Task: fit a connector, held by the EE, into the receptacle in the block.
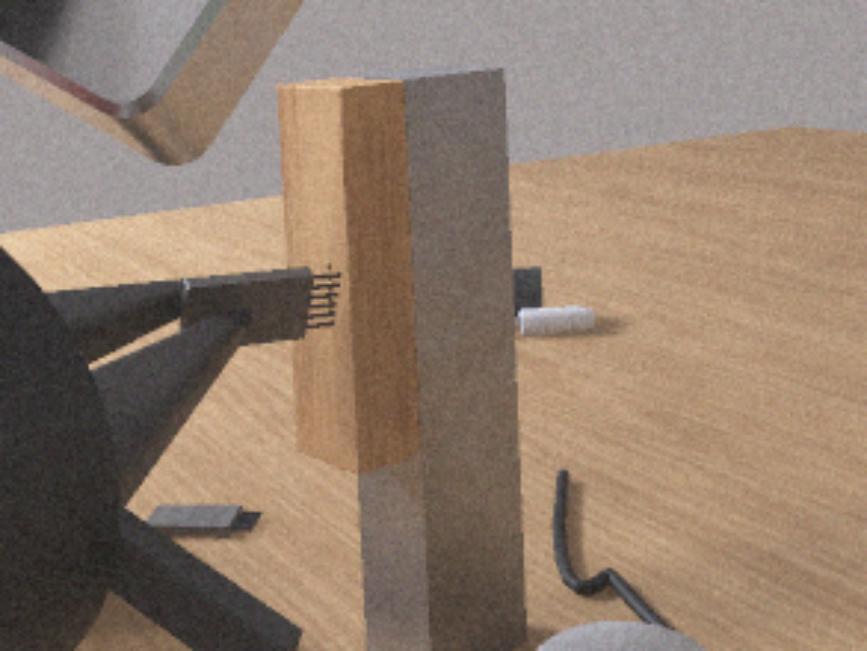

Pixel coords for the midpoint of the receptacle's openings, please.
(330, 295)
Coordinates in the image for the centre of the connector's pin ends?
(337, 299)
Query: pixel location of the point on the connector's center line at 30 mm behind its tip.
(203, 314)
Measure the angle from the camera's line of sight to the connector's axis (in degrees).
68.6°
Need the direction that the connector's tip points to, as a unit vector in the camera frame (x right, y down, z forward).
[0.92, -0.04, 0.40]
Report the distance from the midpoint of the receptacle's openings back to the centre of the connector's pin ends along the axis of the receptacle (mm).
2 mm
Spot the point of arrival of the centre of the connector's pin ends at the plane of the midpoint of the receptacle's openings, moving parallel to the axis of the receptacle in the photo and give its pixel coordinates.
(343, 297)
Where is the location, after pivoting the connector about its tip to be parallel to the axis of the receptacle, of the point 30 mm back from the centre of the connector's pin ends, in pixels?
(223, 329)
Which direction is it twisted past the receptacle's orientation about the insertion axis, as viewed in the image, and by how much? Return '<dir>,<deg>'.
clockwise,23.0
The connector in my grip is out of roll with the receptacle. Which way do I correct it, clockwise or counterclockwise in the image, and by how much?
Counterclockwise, by 23.0°.
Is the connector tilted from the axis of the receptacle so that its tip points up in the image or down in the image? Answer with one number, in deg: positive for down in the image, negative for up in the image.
7.8
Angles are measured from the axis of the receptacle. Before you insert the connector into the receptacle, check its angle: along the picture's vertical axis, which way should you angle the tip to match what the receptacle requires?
Up
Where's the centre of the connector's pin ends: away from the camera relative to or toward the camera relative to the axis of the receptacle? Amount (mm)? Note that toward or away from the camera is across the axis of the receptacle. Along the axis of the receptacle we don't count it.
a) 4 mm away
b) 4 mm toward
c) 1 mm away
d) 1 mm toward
b
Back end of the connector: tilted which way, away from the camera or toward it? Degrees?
Away from the camera, 16.9°
